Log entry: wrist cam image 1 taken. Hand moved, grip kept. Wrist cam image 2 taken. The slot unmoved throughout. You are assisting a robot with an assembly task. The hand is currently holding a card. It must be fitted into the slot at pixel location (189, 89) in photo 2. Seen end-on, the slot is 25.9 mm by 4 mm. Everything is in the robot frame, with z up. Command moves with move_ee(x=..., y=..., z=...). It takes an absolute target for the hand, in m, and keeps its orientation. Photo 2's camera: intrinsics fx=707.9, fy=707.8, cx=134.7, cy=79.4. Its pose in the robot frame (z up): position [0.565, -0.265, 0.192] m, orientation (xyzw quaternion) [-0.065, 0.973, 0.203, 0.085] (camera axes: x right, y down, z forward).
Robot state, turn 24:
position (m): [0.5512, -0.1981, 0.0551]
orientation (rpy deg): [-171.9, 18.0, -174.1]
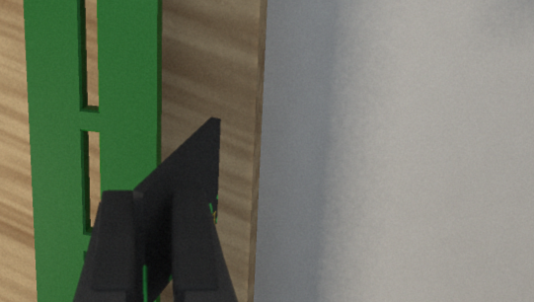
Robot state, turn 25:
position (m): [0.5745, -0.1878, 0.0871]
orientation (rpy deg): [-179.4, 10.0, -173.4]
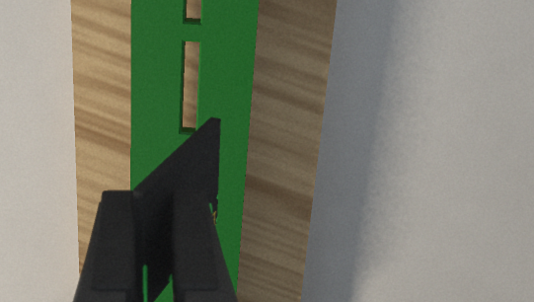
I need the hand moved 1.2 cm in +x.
move_ee(x=0.5865, y=-0.1878, z=0.0871)
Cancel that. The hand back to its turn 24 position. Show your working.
Now at [0.5745, -0.1878, 0.0871]
Move by [-0.0233, -0.0103, -0.0320]
x: 0.5745 - 0.0233 = 0.5512
y: -0.1878 - 0.0103 = -0.1981
z: 0.0871 - 0.0320 = 0.0551
Final answer: move_ee(x=0.5512, y=-0.1981, z=0.0551)
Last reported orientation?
[-179.4, 10.0, -173.4]
